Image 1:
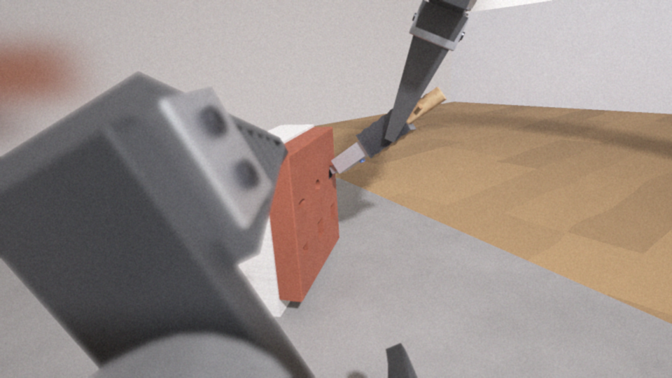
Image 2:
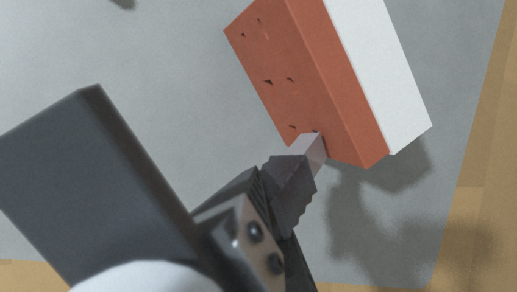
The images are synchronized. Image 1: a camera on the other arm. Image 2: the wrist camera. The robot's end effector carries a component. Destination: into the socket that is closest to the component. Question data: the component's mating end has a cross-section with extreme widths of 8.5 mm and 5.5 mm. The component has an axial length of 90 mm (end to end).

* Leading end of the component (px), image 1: (332, 170)
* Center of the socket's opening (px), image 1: (330, 173)
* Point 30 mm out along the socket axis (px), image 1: (371, 174)
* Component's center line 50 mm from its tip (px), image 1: (389, 130)
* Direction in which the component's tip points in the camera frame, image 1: [-0.76, 0.51, 0.41]
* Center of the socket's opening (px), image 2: (318, 137)
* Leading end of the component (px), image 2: (318, 140)
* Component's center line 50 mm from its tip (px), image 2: (274, 199)
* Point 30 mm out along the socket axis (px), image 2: (273, 168)
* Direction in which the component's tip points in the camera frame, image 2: [0.48, -0.49, 0.73]
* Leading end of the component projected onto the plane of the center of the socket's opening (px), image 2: (320, 138)
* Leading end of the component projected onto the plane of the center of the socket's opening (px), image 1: (330, 170)
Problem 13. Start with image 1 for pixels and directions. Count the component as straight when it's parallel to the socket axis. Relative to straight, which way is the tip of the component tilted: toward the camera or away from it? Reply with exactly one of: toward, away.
away
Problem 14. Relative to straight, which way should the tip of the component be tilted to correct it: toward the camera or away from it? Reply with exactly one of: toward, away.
toward
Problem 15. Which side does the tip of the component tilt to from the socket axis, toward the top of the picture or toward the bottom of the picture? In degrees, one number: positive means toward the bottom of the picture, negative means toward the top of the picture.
32.9
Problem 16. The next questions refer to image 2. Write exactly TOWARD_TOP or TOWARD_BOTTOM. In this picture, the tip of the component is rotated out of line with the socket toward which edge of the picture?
TOWARD_TOP
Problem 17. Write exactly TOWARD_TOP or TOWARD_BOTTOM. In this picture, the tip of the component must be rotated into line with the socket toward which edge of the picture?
TOWARD_BOTTOM
